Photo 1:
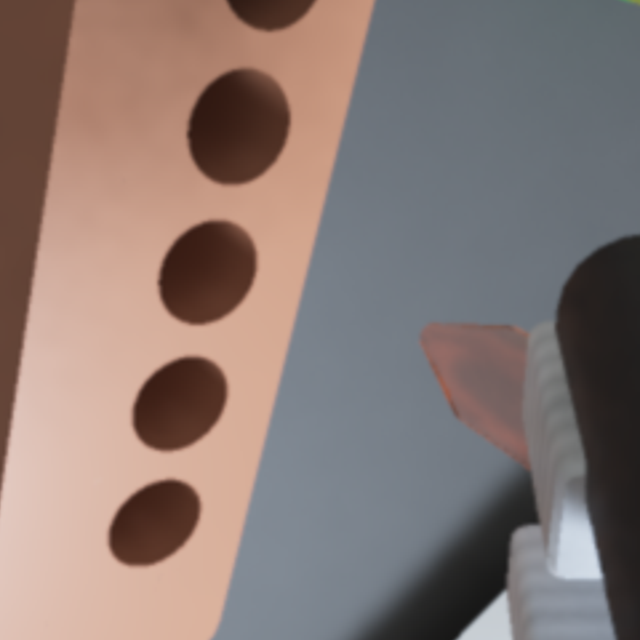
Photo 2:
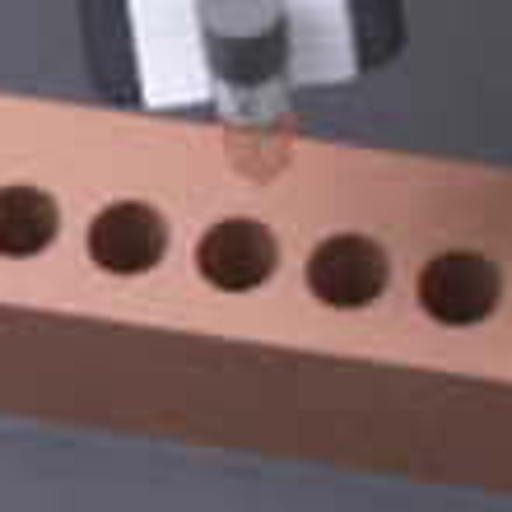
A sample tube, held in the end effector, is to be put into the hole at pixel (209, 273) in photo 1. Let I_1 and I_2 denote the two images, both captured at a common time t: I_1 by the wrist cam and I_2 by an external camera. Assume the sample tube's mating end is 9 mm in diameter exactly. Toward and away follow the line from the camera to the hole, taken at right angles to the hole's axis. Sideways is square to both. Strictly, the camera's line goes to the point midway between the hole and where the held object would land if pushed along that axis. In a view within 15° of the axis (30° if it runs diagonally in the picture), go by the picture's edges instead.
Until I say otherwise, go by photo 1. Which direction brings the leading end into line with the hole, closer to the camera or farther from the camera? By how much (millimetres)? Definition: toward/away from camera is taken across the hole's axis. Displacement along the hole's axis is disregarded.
Closer, 0.2 mm

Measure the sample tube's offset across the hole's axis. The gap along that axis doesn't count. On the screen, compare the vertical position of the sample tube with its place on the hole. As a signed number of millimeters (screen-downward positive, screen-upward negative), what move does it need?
+7.3 mm

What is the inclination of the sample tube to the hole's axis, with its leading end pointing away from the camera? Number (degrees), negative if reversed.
0
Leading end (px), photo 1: (429, 334)
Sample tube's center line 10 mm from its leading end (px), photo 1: (508, 386)
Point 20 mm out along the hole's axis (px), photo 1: (318, 355)
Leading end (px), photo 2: (263, 177)
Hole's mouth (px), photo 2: (237, 254)
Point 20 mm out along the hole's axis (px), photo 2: (226, 182)
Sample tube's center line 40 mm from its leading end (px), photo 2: (241, 14)
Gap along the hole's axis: 29.4 mm
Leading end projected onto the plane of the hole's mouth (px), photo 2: (278, 283)
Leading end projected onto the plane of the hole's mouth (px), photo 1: (250, 216)

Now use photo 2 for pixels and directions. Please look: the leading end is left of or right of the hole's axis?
Right

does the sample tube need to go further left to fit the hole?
yes
